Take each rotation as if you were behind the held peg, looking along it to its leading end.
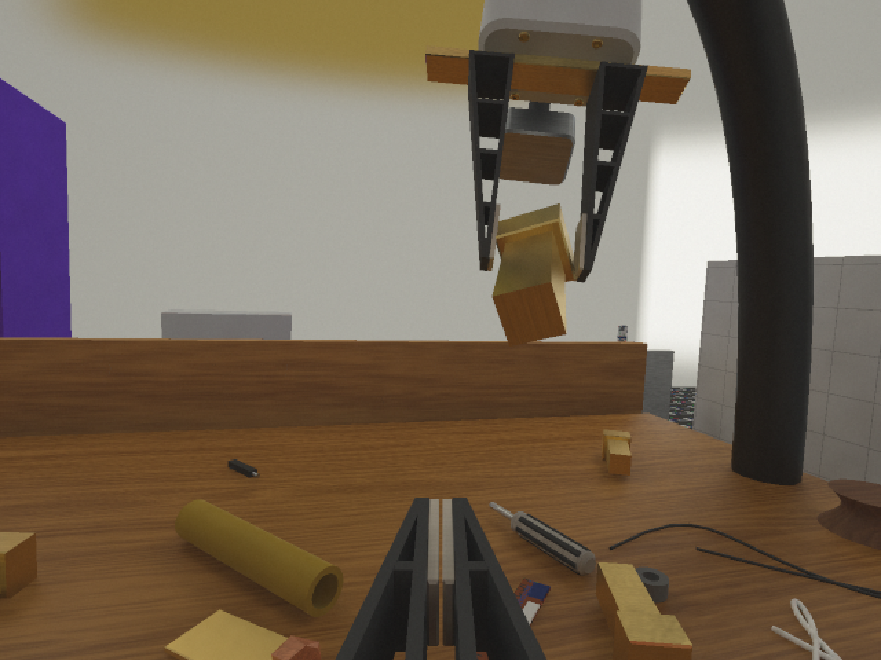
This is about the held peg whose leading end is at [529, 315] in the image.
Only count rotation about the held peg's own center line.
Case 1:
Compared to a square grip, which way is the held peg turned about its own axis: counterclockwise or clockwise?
clockwise
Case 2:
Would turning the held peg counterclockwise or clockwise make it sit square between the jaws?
counterclockwise
